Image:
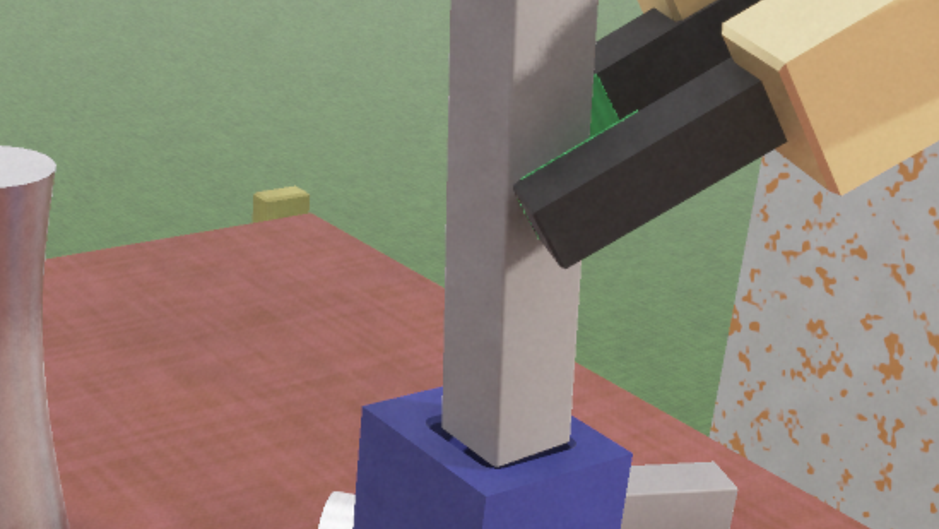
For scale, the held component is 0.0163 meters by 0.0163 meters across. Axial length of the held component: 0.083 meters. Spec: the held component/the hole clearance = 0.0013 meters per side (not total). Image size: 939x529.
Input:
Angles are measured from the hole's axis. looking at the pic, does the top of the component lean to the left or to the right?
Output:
left

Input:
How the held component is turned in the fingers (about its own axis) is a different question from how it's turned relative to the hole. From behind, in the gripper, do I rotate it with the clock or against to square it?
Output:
with

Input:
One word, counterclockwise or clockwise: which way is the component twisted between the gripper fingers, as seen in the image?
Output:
counterclockwise

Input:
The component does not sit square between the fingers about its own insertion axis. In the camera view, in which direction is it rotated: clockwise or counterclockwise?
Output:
Counterclockwise

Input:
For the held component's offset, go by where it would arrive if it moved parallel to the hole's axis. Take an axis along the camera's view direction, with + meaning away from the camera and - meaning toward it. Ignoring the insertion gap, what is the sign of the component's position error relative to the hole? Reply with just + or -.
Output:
-

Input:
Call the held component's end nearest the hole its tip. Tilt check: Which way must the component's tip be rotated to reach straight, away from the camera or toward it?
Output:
The tip must be rotated 3° toward the camera.

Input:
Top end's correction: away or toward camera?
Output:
away

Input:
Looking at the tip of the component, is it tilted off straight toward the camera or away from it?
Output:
Away

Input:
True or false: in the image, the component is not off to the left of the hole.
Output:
True

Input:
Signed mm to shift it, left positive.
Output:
0.9 mm

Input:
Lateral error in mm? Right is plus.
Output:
0.9 mm
